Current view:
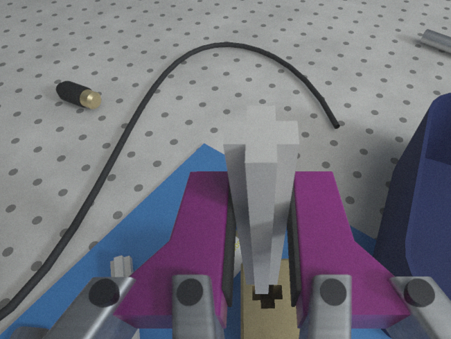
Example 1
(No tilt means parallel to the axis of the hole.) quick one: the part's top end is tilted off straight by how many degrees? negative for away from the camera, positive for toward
+3°
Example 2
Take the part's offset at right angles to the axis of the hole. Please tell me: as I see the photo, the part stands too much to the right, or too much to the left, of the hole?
Too much to the left
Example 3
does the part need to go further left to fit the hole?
no
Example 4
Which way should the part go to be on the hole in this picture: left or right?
right
